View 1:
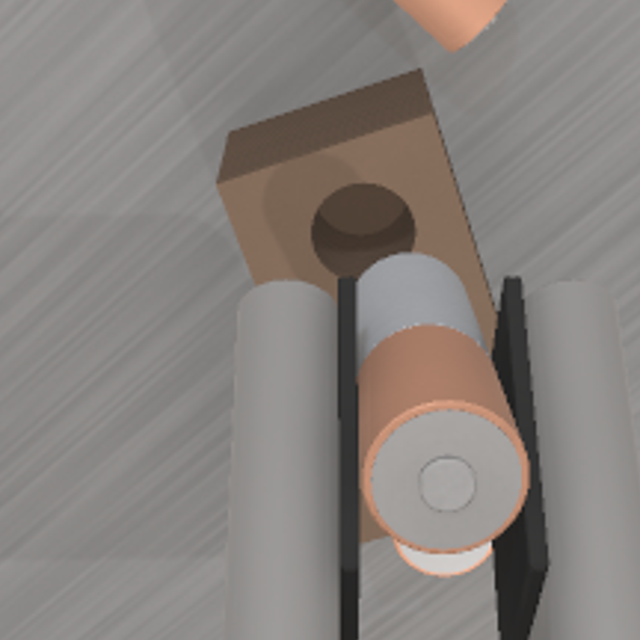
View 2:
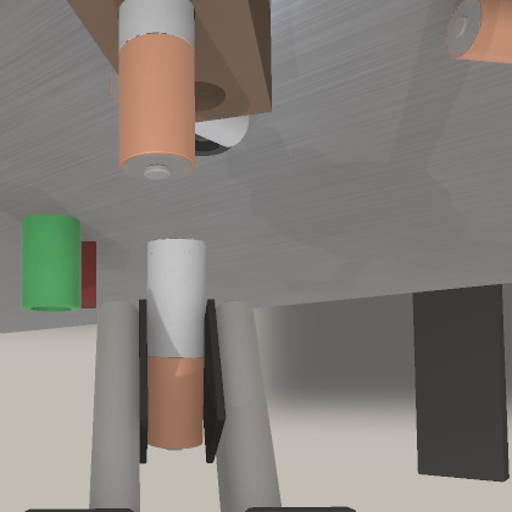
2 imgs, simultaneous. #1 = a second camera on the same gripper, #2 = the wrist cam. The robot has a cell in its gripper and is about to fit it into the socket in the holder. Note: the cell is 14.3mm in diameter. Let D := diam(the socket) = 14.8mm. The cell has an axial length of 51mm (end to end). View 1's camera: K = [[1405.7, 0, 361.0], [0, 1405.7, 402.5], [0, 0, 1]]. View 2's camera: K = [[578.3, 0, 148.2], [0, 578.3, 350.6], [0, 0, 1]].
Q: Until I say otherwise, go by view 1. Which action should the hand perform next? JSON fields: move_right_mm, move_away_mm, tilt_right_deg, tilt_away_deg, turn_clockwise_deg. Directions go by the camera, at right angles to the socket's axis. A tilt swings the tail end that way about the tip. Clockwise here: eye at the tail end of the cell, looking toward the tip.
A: {"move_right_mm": -4.8, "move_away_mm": 2.2, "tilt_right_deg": -1, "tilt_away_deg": 6, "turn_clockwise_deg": 0}
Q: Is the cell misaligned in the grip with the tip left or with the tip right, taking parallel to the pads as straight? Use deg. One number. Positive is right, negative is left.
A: -1
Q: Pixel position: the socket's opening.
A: (363, 233)
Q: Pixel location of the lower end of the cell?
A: (408, 311)
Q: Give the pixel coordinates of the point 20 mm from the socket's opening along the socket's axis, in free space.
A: (366, 285)
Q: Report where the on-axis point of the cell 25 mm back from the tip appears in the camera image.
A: (424, 382)
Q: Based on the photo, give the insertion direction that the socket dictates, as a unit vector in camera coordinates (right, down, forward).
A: [-0.02, -0.44, 0.90]
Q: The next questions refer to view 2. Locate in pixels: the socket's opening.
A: (195, 97)
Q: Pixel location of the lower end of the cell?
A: (176, 241)
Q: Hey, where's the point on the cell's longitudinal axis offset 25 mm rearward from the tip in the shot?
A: (175, 343)
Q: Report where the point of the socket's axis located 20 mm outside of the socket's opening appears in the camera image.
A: (195, 177)
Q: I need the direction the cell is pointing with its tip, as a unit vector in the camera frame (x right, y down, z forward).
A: [0.01, -1.00, -0.04]
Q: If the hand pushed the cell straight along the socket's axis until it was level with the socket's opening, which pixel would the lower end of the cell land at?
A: (175, 102)
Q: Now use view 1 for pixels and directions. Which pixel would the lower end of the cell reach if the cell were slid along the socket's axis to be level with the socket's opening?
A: (396, 215)
